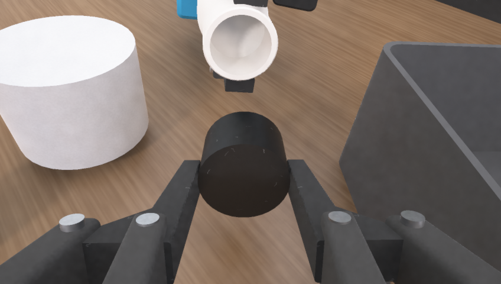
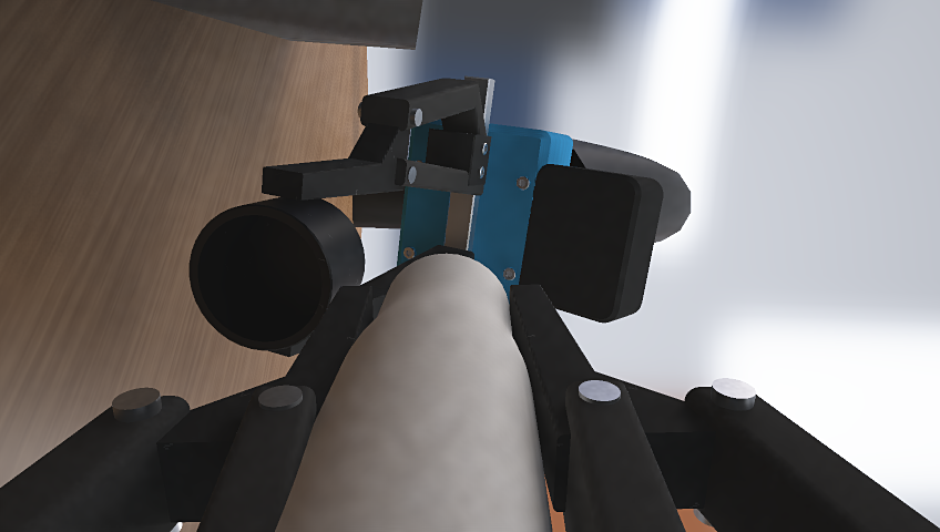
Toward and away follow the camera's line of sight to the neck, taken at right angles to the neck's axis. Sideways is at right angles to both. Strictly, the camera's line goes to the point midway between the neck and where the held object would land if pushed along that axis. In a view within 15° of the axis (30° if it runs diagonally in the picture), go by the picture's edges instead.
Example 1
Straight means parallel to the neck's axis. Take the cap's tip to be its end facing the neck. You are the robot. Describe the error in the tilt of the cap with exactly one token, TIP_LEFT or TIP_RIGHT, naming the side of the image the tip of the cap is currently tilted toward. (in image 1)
TIP_RIGHT
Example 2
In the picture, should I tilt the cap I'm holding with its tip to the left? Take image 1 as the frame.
Yes
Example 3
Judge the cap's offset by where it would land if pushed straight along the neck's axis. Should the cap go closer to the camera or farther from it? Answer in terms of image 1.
Closer
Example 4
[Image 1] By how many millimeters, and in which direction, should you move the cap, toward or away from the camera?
35.9 mm toward the camera
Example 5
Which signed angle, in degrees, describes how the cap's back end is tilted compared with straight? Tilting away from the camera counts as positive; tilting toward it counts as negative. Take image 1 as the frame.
-7°
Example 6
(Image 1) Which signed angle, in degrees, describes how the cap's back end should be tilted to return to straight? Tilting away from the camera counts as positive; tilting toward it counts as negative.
+7°
